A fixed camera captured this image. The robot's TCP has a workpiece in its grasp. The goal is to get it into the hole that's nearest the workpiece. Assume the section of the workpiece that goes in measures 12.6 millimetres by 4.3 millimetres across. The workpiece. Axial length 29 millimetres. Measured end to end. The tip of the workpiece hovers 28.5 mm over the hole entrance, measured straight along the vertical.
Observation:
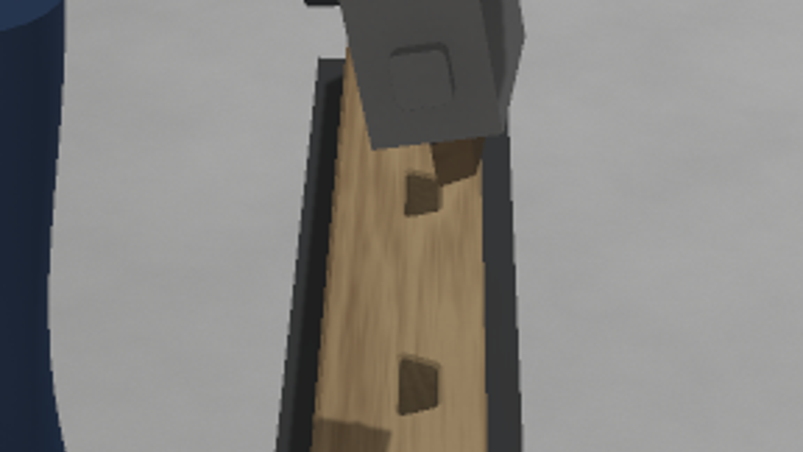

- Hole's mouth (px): [418, 383]
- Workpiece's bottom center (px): [463, 159]
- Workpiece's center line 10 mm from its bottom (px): [447, 77]
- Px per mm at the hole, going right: 8.2
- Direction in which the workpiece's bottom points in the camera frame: [0.22, 0.74, 0.63]
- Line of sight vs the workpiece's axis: 63.5 deg
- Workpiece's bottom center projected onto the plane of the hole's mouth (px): [452, 373]
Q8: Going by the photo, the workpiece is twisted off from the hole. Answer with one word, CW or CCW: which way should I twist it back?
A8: CCW
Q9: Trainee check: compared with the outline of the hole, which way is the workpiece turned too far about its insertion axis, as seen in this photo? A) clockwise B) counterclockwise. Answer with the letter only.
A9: A
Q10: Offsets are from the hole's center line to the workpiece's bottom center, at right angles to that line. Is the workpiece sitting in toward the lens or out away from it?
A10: out
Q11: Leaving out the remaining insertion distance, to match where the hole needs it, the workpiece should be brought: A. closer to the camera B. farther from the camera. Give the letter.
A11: A
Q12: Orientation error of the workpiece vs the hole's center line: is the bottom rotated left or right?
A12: Right
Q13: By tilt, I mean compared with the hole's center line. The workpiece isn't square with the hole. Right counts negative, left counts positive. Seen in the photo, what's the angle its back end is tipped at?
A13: 12.4°
